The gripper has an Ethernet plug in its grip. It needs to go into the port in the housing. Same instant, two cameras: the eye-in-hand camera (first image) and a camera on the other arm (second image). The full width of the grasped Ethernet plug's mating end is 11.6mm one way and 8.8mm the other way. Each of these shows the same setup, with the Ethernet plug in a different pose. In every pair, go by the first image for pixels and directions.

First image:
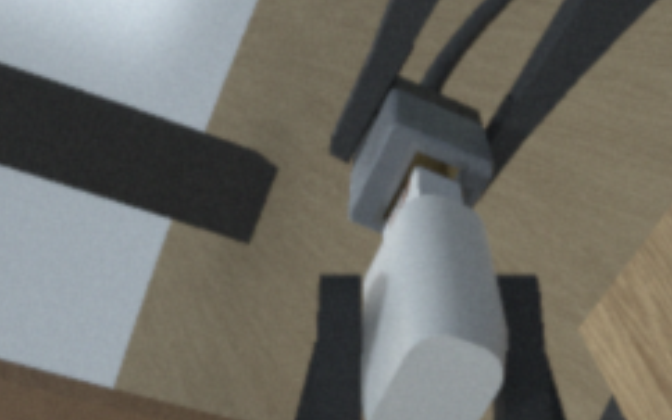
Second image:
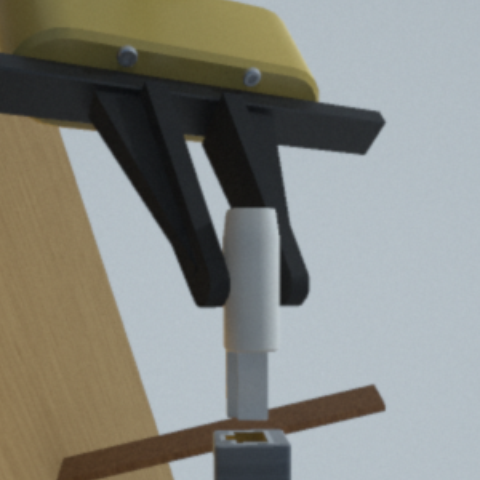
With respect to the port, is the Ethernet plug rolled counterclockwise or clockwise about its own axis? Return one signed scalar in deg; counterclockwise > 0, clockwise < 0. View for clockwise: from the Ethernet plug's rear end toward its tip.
0
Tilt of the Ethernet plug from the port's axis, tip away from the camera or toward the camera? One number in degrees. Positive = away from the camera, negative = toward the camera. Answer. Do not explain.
0
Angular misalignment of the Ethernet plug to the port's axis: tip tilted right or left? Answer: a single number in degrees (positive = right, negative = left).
0
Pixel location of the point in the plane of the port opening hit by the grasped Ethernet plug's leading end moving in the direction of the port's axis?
[419, 193]

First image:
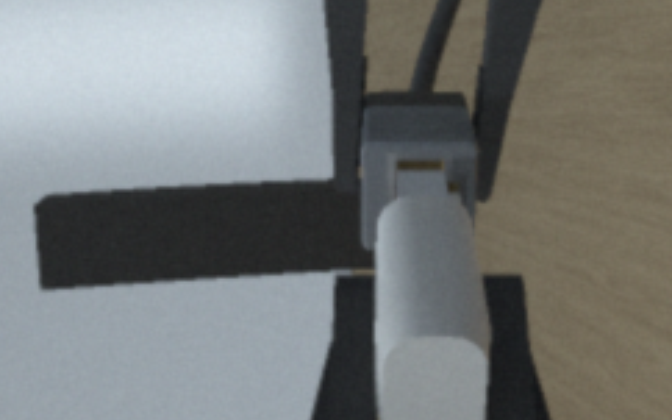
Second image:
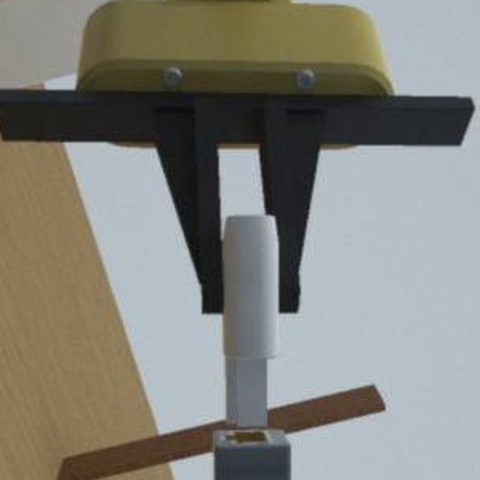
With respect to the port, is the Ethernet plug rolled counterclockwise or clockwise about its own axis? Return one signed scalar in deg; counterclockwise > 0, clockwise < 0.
0
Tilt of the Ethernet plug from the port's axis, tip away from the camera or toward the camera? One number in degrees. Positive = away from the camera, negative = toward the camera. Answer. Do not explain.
0
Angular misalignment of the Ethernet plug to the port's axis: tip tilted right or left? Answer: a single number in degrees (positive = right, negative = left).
0
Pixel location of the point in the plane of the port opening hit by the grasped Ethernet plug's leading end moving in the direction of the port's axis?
[419, 198]

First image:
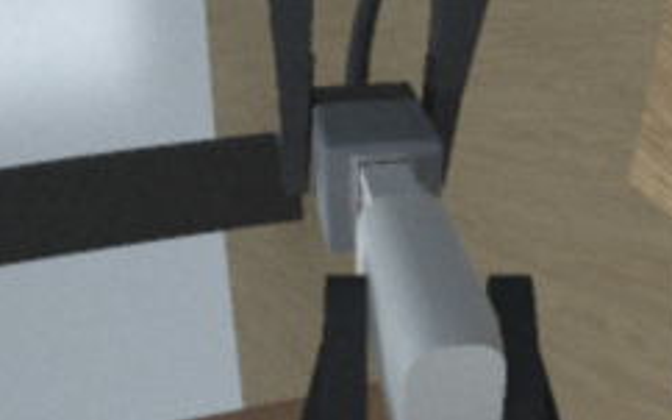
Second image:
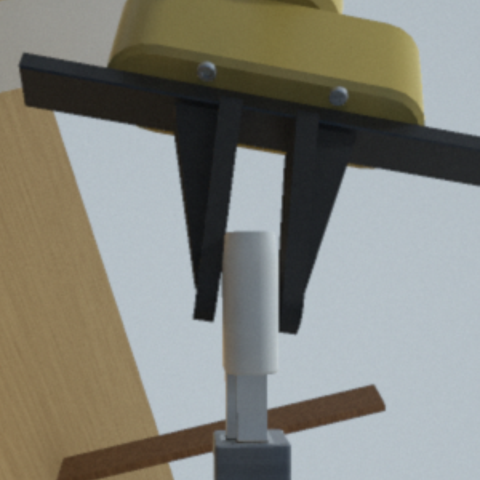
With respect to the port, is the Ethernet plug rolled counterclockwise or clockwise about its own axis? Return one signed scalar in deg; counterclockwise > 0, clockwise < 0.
0
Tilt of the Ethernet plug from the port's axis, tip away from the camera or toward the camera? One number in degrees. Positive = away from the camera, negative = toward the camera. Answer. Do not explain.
0
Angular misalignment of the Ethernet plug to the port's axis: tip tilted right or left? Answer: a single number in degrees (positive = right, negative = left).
0
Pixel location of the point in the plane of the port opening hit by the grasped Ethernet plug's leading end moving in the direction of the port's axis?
[383, 199]

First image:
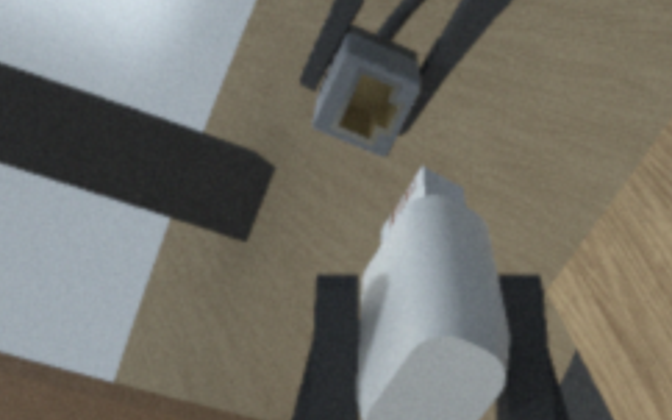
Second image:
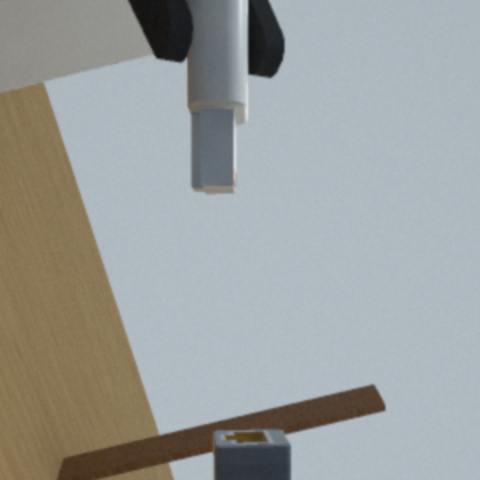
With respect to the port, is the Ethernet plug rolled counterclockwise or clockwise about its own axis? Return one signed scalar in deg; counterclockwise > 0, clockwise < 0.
-5
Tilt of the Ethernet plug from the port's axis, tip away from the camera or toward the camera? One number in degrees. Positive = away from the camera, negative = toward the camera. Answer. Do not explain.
0
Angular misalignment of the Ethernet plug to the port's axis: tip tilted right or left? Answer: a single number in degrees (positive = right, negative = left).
0
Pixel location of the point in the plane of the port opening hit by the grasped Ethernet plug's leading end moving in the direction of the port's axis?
[412, 90]
